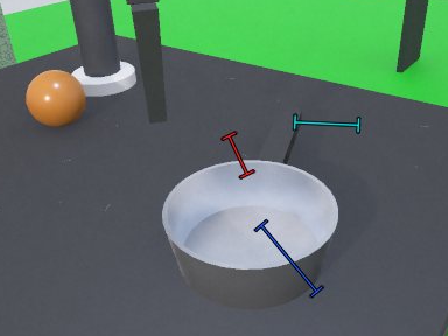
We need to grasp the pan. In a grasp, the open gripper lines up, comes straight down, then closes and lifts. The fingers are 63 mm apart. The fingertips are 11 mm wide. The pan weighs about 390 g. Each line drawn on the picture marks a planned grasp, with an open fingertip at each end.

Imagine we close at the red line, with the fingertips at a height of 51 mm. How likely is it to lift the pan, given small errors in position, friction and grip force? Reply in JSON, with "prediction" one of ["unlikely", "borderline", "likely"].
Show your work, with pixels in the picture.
Open fingertips: (229, 136) and (247, 174)
Way in: clear.
Between the pads: nothing. They close 9 mm short of it.
Answer: {"prediction": "unlikely"}
